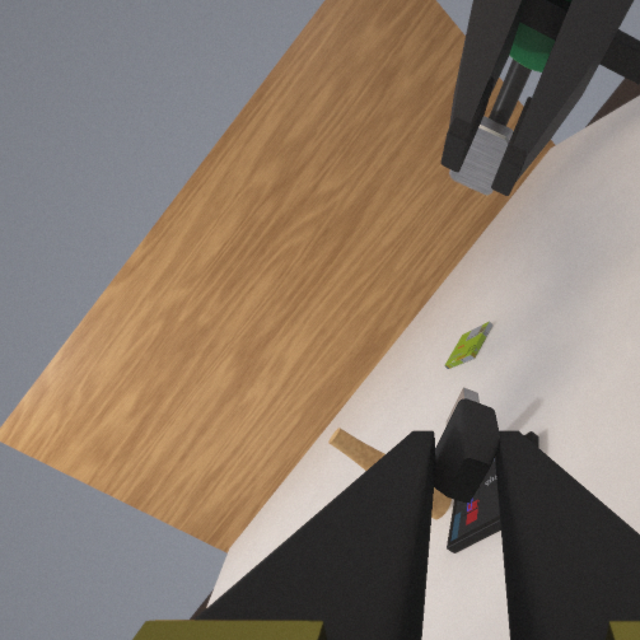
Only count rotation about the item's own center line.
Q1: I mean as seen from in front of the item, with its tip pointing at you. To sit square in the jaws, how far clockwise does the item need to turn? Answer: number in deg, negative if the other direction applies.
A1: 24.3

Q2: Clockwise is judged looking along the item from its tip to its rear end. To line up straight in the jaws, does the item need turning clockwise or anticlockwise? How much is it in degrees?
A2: Clockwise, 24.3 deg

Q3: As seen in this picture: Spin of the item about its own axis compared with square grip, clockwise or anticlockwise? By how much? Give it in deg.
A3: Clockwise, 24.3 deg
